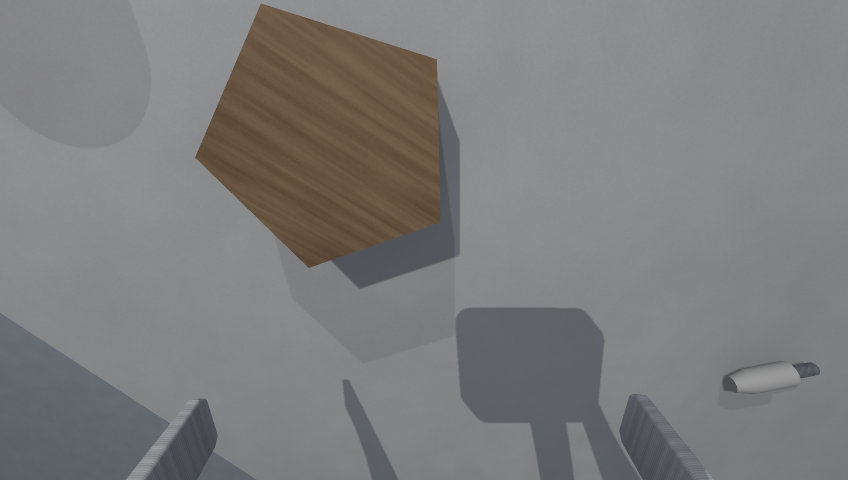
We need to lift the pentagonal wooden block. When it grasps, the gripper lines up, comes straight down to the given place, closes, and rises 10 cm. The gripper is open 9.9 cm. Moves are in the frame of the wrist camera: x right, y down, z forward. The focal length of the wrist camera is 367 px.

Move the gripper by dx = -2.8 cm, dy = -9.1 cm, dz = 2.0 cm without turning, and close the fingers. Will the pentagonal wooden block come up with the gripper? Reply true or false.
true

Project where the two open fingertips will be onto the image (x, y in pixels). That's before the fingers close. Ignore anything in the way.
(155, 72) and (493, 73)

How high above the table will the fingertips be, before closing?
0.9 cm

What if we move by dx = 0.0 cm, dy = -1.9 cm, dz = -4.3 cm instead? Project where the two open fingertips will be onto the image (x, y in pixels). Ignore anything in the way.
(3, 438) and (815, 429)

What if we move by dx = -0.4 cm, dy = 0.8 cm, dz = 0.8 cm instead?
(213, 436) and (592, 432)

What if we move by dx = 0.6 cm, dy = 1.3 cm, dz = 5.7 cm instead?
(310, 380) and (560, 378)
